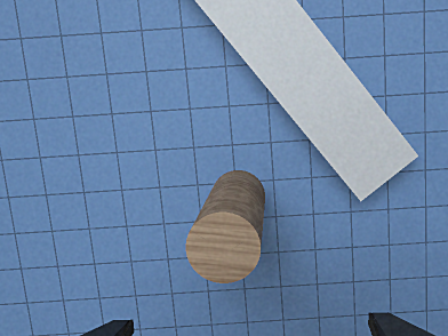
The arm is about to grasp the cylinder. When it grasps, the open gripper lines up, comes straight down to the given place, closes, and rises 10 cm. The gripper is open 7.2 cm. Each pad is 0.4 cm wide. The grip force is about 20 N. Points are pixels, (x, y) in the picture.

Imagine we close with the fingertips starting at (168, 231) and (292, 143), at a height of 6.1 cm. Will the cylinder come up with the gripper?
No.
